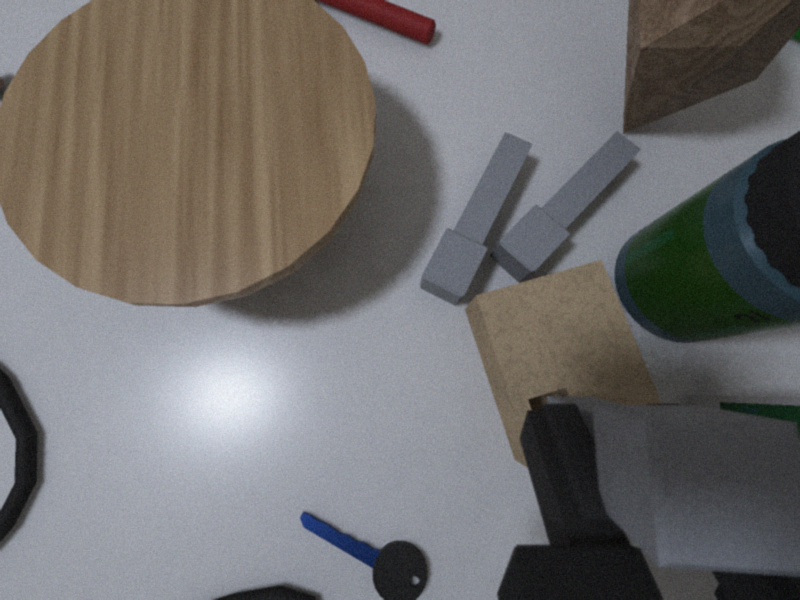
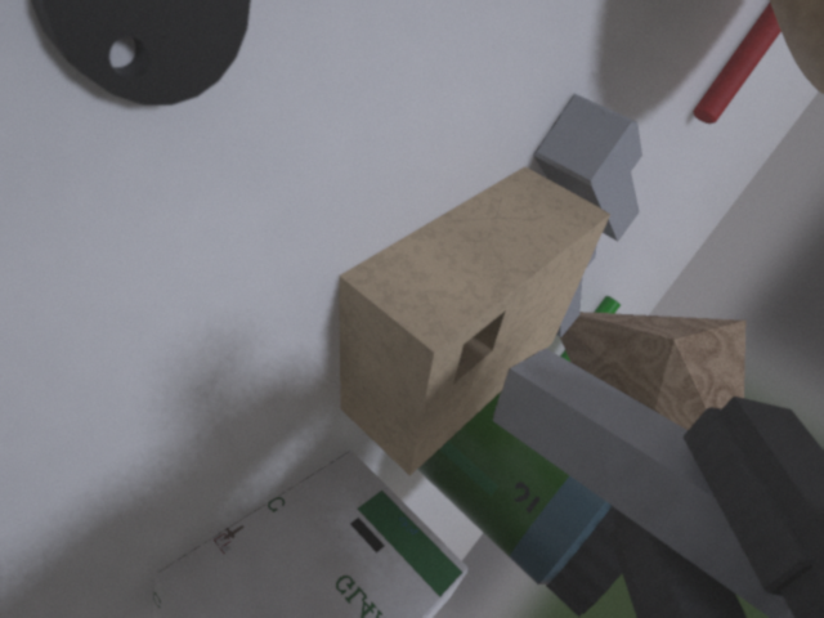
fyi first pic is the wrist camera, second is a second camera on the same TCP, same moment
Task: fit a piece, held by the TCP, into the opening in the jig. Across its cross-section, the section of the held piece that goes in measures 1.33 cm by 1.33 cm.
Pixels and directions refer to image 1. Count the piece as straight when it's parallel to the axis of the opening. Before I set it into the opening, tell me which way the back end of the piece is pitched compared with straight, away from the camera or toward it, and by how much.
Toward the camera by 8°

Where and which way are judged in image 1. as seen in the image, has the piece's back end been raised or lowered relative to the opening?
it's been lowered.

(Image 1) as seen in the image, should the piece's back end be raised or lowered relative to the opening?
it should be raised.

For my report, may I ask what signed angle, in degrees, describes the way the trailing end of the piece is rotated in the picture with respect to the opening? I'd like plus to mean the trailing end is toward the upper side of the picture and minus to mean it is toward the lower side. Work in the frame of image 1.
-5°

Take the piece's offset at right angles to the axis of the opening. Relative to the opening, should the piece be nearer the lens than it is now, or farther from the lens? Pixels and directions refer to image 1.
Nearer

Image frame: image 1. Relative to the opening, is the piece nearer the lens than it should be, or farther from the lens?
Farther

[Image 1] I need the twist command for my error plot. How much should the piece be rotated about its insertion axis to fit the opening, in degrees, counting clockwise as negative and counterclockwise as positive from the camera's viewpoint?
16°

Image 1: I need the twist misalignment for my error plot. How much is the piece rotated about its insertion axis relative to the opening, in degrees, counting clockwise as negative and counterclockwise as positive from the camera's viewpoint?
-16°
